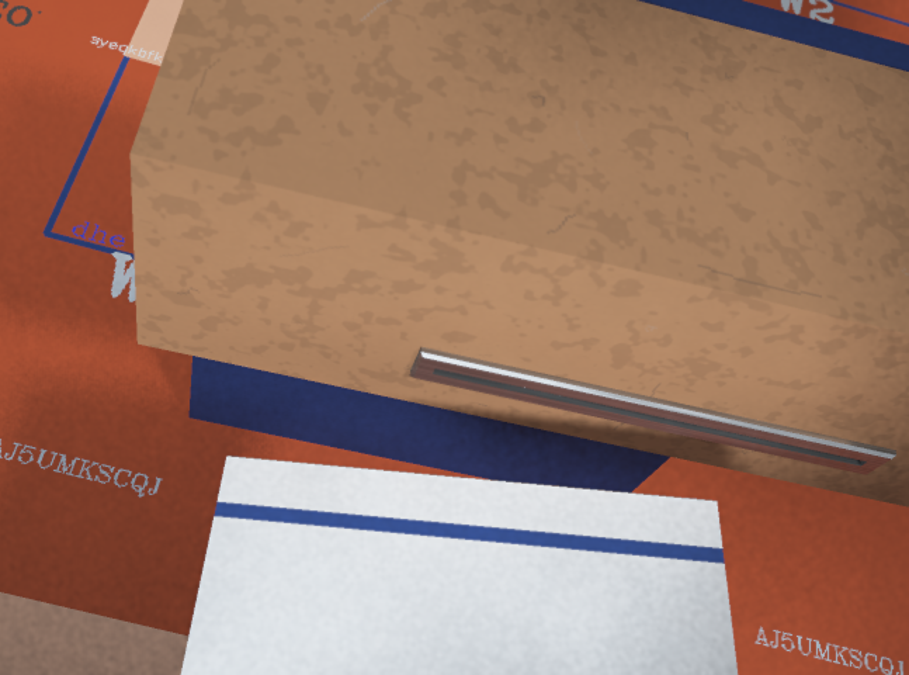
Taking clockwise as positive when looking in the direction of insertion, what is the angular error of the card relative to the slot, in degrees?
-10°

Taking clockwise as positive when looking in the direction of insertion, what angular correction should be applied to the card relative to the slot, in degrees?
10°

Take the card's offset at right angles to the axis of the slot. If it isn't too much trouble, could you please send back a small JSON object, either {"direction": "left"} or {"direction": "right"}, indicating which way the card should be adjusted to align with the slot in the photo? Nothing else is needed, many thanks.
{"direction": "right"}

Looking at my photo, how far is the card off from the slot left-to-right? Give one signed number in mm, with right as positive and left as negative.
-20 mm

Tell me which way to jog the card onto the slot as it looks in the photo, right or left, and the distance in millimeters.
Right, 20 millimeters

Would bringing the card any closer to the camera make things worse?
Yes

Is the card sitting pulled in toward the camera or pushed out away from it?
Pulled in toward the camera, 7 mm.

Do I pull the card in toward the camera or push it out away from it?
Push it out away from the camera, 7 mm.

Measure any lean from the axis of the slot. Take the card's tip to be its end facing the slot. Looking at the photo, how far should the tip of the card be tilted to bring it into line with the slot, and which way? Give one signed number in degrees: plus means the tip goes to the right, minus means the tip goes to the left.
3°

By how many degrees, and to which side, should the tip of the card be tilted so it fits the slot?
3° to the right

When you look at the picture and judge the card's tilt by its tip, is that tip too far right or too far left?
The tip is too far left.

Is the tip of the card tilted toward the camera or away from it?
away

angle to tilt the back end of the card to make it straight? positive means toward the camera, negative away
-5°
